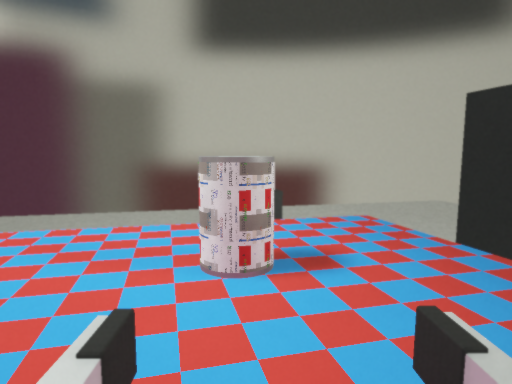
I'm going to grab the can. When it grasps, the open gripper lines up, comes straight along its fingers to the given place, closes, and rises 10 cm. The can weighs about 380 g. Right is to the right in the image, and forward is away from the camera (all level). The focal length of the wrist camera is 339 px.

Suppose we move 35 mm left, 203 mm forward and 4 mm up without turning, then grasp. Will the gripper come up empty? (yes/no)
yes

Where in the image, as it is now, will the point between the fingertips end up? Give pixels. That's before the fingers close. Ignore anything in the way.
(224, 213)

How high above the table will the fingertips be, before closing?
59 mm
